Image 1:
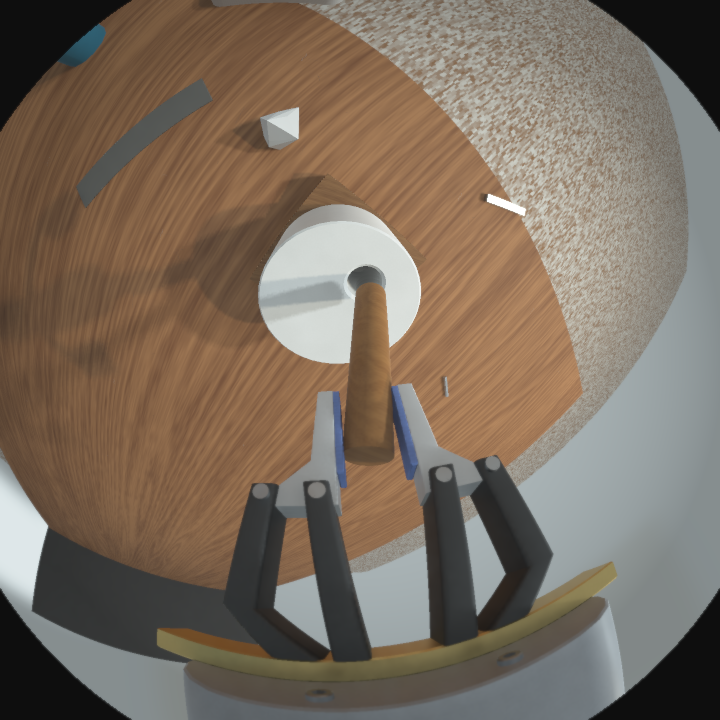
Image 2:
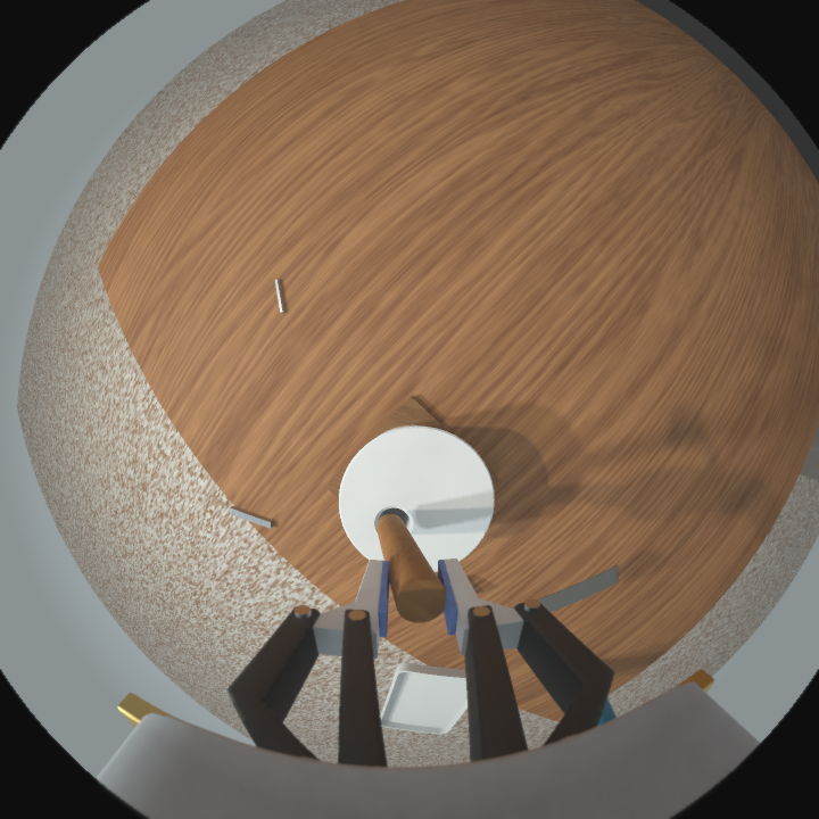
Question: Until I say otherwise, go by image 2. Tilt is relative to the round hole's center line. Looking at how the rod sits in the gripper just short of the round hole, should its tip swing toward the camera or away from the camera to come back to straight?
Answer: Its tip should swing 5° toward the camera.
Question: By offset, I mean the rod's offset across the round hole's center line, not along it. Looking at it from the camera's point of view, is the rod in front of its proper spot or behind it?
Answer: front
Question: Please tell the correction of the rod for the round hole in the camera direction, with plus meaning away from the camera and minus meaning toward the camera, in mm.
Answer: +2 mm
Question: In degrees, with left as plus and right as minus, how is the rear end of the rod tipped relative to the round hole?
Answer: -8°
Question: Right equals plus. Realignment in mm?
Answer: 2 mm
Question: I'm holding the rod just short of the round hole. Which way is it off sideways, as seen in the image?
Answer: Left.
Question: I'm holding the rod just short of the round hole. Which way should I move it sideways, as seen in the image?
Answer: Right.
